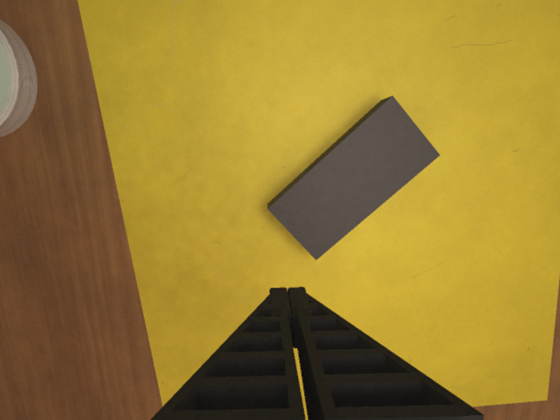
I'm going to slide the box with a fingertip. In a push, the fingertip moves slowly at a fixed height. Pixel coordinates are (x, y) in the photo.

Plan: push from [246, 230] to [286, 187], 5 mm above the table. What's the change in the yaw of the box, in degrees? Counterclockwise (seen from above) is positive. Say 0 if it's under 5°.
-14
